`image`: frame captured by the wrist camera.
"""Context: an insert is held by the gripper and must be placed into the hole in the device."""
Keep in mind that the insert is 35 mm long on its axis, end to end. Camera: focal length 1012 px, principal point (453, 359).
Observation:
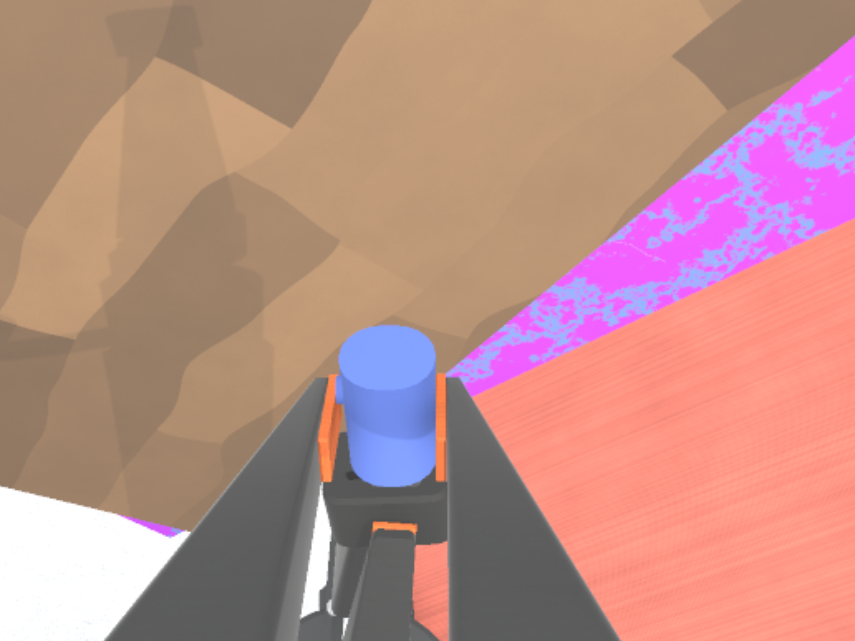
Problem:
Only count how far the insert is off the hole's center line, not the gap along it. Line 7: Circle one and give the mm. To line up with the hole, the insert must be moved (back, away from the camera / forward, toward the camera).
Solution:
Back, away from the camera, 8.2 mm
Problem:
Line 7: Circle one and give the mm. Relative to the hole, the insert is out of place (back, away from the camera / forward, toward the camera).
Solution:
Forward, toward the camera, 8.2 mm
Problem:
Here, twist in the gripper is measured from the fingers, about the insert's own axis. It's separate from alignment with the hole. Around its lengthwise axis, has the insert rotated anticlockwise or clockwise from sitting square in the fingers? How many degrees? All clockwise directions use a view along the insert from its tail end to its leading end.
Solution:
0°
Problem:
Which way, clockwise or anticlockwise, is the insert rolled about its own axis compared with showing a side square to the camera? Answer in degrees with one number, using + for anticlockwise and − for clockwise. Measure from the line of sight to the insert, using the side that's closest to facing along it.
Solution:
-5
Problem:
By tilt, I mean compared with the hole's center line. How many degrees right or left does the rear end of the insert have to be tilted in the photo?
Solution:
3° left.
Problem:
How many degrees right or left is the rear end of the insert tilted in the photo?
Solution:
3° right.
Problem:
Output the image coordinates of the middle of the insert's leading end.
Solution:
(395, 483)
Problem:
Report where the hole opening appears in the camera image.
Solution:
(369, 473)
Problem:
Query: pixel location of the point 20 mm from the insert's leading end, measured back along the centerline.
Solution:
(390, 414)
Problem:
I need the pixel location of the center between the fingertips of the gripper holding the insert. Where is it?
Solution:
(388, 393)
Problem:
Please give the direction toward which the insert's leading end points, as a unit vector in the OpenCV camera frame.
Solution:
[0.00, 0.69, 0.72]
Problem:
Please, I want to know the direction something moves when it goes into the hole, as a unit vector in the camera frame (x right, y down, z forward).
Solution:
[0.05, 0.68, 0.73]
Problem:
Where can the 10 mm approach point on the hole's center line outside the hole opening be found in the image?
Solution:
(364, 442)
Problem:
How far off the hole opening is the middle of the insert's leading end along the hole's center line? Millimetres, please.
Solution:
6.4 mm
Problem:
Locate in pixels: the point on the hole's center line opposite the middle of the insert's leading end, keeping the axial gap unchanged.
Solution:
(366, 453)
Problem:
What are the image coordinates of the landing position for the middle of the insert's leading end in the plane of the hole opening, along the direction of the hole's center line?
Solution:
(398, 502)
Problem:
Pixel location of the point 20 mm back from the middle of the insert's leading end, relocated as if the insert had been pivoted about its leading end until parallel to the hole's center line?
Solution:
(385, 415)
